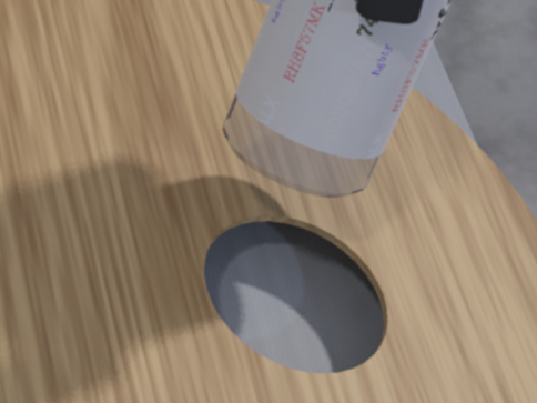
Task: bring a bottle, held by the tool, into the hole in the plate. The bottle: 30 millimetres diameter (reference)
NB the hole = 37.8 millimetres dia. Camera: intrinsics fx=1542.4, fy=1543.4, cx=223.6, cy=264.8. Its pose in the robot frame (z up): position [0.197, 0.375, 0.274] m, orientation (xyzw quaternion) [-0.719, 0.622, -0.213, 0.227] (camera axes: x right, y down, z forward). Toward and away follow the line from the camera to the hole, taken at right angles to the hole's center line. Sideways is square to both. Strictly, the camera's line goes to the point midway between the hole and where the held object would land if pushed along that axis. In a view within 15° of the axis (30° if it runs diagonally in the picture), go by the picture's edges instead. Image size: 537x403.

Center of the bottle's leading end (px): (291, 162)

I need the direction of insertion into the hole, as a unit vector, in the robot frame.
[-0.12, 0.31, -0.94]

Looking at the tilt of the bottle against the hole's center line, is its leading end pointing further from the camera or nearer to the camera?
Nearer

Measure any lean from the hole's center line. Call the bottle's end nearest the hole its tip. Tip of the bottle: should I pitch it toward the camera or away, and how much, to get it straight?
Away, 20°
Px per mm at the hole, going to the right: 5.2

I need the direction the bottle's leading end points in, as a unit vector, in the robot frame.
[-0.47, 0.27, -0.84]
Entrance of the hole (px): (297, 291)
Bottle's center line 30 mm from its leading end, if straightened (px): (355, 50)

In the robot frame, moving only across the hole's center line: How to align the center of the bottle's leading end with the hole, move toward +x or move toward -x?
-x

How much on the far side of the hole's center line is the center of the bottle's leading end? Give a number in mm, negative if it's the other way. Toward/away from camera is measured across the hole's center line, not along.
+14.8

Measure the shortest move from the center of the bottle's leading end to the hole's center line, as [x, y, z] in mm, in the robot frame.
[-18.1, -8.5, -0.5]

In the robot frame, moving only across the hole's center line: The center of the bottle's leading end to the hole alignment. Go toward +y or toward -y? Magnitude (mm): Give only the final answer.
-y, 8.5 mm
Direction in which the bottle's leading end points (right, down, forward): [-0.35, 0.84, 0.42]
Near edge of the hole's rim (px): (261, 355)
